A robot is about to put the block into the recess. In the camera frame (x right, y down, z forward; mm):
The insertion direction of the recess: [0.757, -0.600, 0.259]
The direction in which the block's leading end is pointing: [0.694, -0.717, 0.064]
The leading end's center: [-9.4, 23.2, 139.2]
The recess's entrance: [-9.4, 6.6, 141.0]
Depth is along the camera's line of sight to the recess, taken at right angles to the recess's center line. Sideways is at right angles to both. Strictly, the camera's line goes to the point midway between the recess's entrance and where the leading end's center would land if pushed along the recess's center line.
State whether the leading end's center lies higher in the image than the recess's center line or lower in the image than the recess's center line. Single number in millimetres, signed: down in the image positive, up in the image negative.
+12.9
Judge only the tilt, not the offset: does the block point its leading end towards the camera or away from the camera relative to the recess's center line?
towards
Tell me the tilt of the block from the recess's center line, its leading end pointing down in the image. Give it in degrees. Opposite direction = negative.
-7
